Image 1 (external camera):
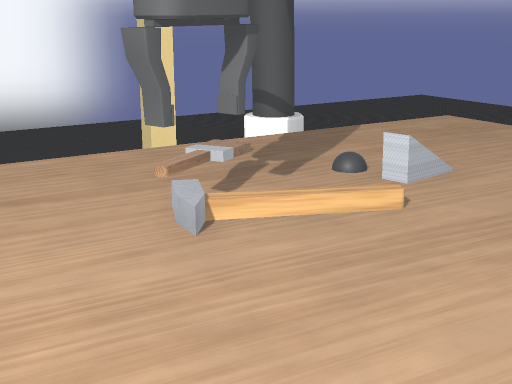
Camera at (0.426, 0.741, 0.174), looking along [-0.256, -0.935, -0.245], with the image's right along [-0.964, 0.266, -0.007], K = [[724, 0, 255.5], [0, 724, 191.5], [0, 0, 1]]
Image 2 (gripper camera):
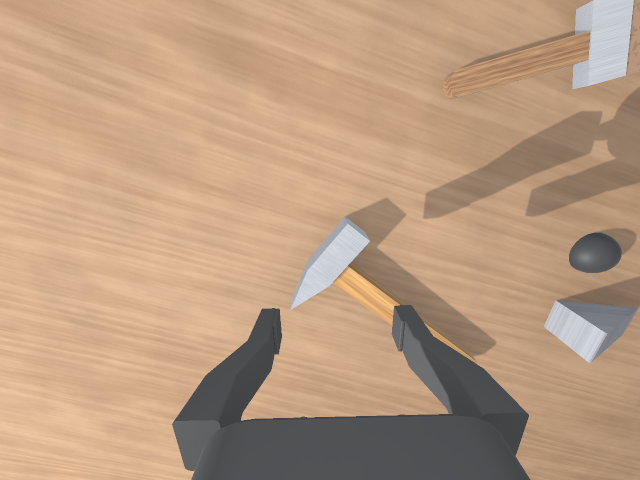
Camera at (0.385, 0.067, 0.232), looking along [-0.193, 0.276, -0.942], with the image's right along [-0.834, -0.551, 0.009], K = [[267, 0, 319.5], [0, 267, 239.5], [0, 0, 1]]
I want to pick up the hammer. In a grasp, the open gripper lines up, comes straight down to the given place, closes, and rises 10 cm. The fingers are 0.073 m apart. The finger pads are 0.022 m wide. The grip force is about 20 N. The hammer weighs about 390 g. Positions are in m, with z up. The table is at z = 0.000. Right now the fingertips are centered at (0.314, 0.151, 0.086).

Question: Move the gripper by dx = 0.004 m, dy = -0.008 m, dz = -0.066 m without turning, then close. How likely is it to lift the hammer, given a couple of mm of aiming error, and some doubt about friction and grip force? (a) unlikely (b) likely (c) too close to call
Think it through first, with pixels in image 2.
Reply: Open fingertips: (291, 266) and (374, 264)
Their height above the table: 0.021 m
Way in: clear.
The fingers overlap it by 0.004 m from their tips.
Width at the pads: 0.045 m
Once gripped, the pads press on it head-on.
Weight: about 390 g
Center of mass: (338, 267), 0.011 m horizontally from the middle of where it's gripped
The pads can hold that.
Answer: b
